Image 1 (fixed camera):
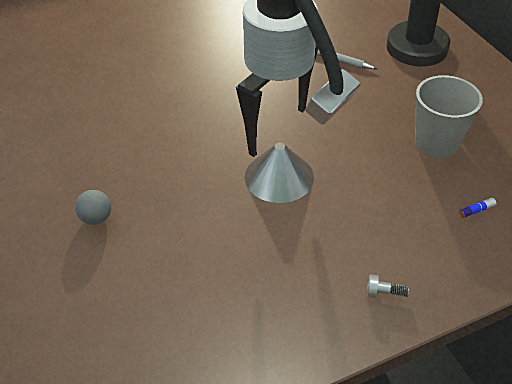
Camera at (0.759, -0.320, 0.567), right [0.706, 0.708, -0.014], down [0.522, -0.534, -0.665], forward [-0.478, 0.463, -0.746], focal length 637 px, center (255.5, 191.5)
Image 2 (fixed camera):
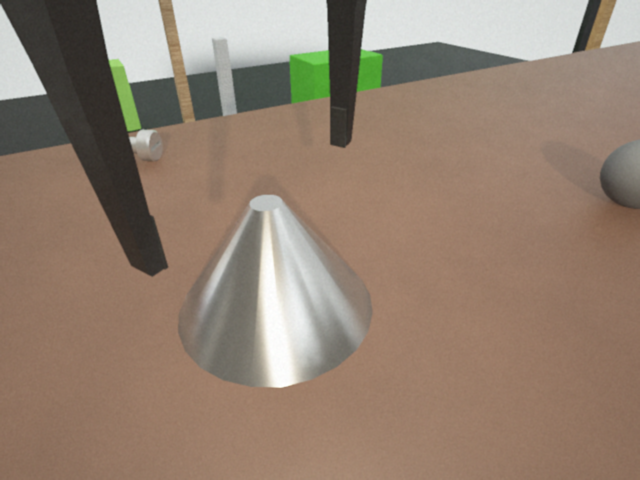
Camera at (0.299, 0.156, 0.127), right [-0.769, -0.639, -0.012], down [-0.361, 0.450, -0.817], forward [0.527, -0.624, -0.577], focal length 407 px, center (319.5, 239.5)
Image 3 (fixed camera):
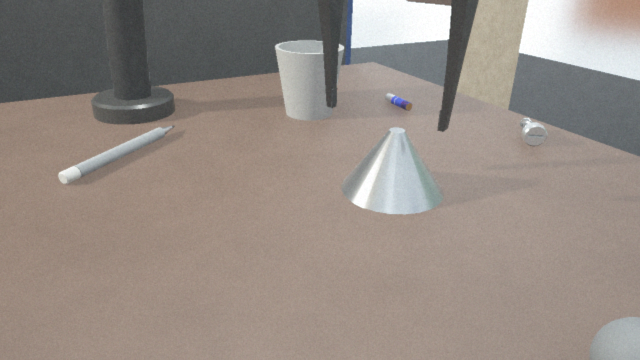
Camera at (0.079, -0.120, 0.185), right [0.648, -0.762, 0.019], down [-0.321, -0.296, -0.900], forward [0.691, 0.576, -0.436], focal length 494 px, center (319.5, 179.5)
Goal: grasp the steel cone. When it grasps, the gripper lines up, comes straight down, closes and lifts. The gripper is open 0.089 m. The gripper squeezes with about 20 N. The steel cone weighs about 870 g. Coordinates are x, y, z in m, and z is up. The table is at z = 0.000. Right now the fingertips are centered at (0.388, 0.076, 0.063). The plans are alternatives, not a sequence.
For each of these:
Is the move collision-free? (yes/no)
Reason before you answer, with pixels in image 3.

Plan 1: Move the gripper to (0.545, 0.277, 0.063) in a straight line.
Path of the gripper's tip: (383, 117) to (318, 51)
Height above the table: 0.063 m to 0.063 m
After 0.133 m, a finger hits the cup at (302, 53).
Answer: no

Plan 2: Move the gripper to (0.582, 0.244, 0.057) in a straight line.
Path of the gripper's tip: (383, 117) to (357, 54)
Height above the table: 0.063 m to 0.057 m
After 0.135 m, a finger hits the cup at (327, 53).
Answer: no
